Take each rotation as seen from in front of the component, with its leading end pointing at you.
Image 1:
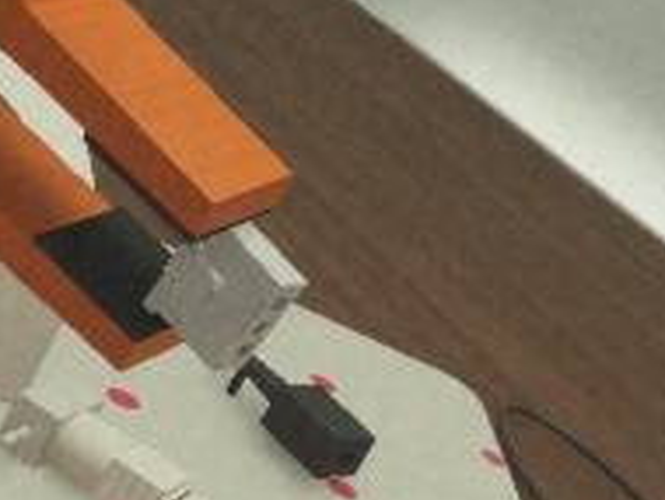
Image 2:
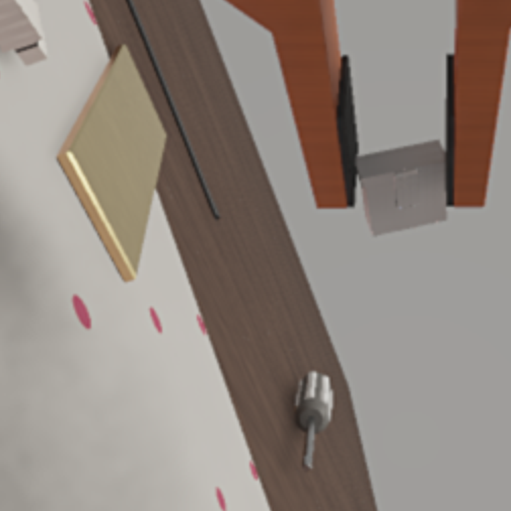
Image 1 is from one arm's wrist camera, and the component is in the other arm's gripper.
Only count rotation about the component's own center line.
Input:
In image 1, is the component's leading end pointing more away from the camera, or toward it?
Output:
Toward

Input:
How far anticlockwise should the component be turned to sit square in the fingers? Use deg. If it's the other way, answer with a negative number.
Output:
15
